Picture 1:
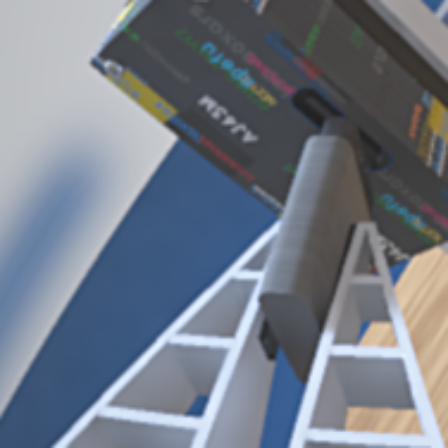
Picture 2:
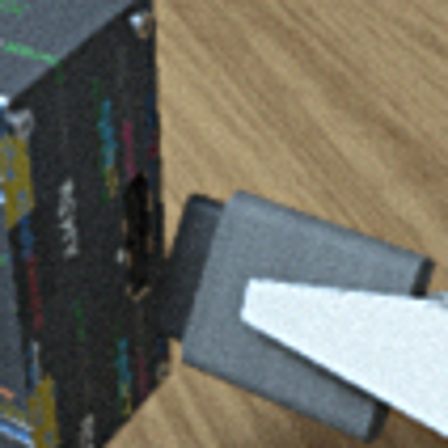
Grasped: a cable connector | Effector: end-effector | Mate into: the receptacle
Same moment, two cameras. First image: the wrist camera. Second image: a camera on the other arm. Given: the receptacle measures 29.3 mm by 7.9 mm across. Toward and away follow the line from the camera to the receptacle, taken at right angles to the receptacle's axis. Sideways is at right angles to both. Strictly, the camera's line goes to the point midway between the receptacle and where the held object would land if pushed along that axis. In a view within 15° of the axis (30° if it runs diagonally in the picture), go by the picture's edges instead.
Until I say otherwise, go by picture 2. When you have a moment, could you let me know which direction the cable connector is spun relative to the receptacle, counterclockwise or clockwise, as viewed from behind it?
Clockwise
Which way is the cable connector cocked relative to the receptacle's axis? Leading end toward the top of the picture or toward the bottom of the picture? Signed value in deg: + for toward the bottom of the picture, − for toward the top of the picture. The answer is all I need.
0.0
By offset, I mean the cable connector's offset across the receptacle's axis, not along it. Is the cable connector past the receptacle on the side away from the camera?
Yes
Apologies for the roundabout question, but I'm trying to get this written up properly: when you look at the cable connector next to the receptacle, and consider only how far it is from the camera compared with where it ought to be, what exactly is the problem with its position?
It's too far from the camera
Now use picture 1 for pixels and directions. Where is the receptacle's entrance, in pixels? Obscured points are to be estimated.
(342, 130)
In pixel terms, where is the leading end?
(350, 162)
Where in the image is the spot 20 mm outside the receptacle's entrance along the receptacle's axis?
(322, 195)
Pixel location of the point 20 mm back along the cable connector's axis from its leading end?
(331, 231)
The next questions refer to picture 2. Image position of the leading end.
(174, 261)
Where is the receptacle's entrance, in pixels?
(138, 236)
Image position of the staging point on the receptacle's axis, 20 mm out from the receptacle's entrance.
(226, 270)
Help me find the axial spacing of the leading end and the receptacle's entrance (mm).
8
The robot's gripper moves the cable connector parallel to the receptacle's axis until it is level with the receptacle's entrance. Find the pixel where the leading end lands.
(142, 249)
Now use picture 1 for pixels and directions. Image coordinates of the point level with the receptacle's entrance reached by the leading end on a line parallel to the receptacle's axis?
(357, 139)
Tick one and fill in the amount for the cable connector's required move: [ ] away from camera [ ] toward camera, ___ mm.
Toward camera, 1 mm
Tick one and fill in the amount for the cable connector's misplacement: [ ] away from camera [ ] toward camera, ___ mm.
Away from camera, 1 mm
